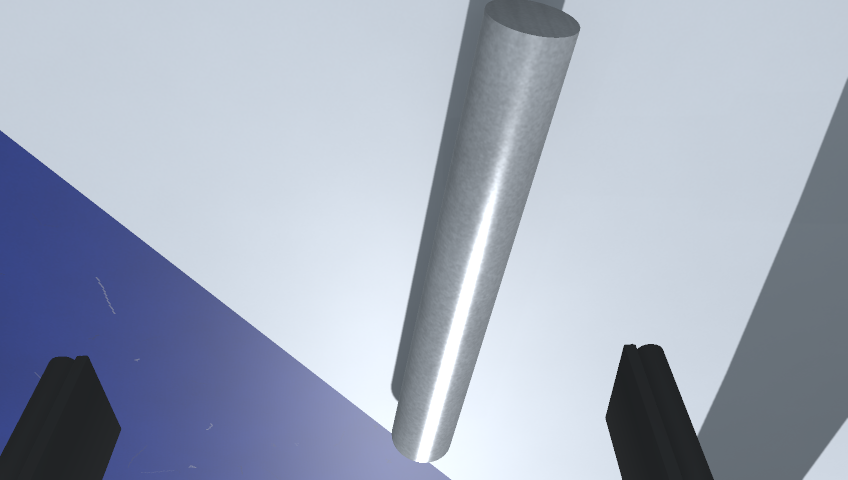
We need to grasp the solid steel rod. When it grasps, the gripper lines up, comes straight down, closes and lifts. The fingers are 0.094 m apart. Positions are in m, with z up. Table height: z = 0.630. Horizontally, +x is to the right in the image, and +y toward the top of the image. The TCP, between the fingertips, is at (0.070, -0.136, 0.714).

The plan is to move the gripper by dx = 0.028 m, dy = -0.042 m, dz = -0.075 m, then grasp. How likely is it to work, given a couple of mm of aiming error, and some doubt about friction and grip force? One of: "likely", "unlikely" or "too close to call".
likely

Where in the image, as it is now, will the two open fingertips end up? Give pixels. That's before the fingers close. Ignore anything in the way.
(319, 283) and (623, 277)
